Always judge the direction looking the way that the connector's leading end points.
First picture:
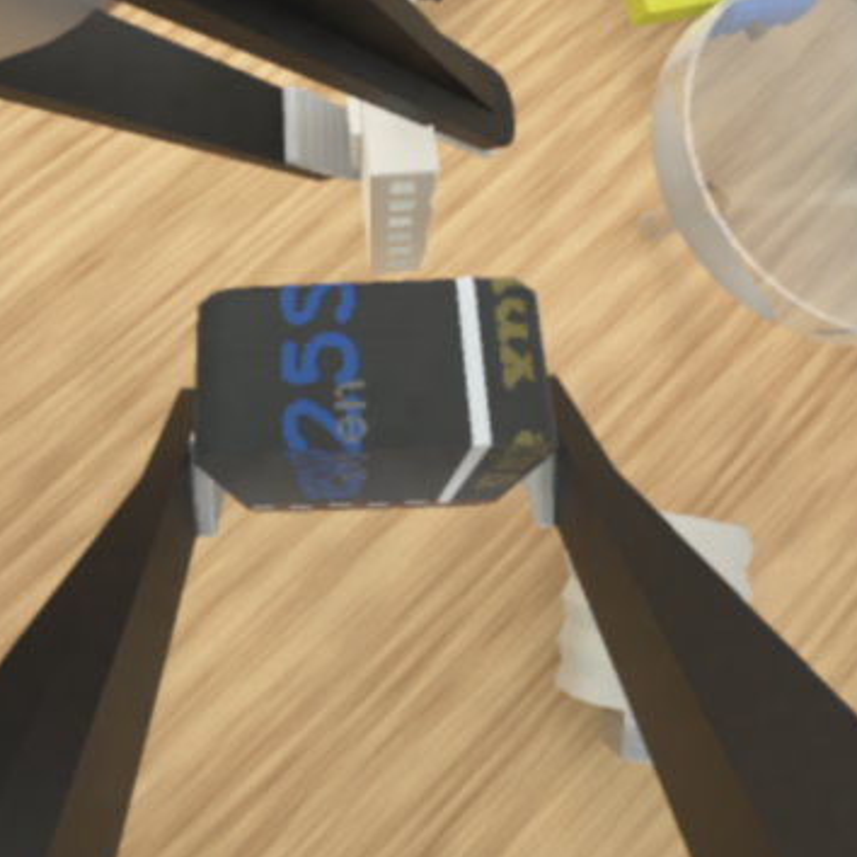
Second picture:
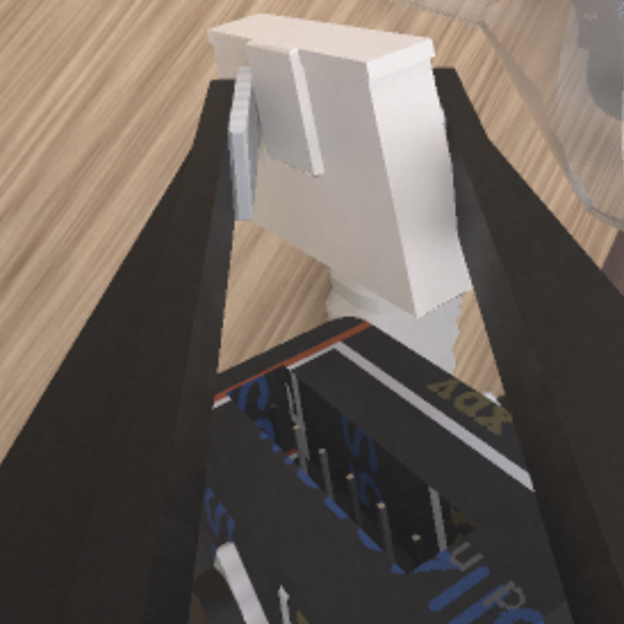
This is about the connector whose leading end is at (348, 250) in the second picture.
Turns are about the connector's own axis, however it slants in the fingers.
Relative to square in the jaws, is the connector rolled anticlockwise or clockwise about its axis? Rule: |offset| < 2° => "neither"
Anticlockwise
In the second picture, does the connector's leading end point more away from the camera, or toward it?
Away
